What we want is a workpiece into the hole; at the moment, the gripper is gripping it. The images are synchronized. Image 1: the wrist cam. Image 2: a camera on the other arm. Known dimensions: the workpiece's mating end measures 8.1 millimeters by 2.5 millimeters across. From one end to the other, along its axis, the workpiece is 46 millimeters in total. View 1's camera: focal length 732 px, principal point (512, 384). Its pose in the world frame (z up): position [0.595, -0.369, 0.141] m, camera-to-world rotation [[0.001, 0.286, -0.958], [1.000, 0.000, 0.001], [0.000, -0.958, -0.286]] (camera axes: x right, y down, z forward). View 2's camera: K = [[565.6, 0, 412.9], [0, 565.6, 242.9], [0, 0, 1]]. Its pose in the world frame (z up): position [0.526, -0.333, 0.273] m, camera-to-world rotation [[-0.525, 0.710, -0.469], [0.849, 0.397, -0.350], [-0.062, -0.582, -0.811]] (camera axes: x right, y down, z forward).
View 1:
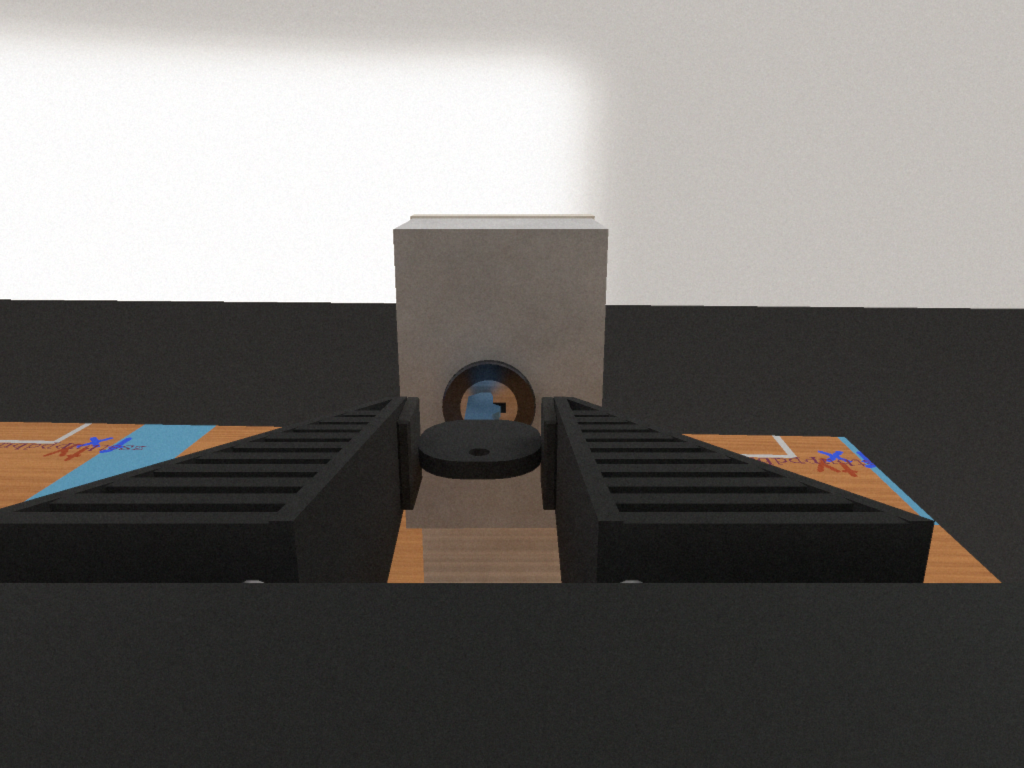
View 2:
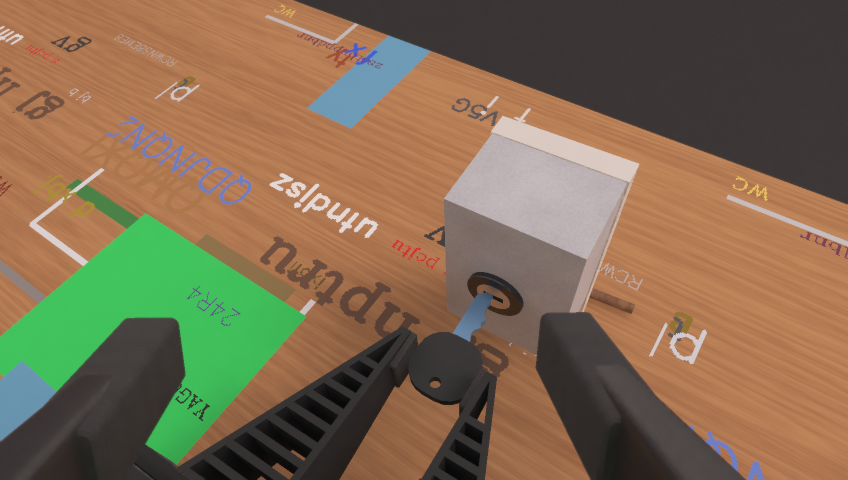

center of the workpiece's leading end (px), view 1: (485, 397)
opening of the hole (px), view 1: (488, 407)
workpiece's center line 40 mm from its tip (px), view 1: (479, 459)
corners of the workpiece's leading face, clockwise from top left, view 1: (480, 392), (490, 392), (490, 402), (480, 402)
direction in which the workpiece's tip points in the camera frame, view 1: [0.00, -0.28, 0.96]
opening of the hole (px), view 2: (493, 296)
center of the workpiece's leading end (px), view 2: (490, 295)
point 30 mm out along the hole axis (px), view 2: (454, 360)
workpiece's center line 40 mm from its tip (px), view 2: (436, 382)
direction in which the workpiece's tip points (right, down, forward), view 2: [0.52, -0.70, 0.48]
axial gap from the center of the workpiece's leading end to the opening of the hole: 1.6 mm
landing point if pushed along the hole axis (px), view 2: (491, 291)
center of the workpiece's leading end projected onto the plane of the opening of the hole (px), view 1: (486, 395)
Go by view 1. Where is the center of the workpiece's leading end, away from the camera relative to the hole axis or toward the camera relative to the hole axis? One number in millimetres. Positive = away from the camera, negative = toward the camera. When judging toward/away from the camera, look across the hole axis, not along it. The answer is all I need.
-3.0
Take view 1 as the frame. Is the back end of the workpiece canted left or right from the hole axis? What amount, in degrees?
0°
